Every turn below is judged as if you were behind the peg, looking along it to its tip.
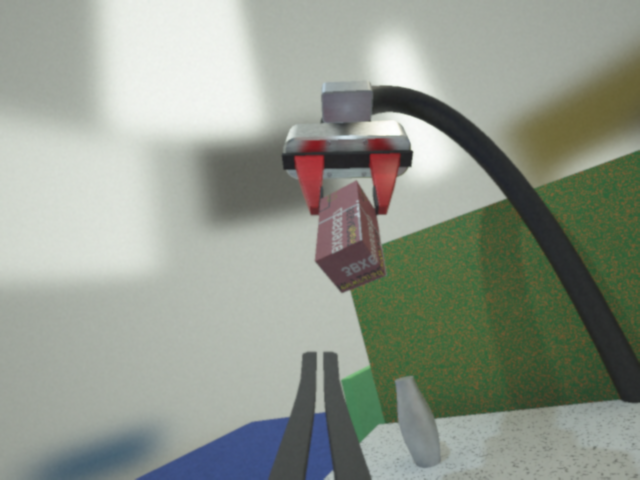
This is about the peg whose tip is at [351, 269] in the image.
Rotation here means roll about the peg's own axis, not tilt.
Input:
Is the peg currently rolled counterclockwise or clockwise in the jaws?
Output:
clockwise
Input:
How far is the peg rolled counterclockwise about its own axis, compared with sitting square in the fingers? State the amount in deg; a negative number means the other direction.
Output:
-30
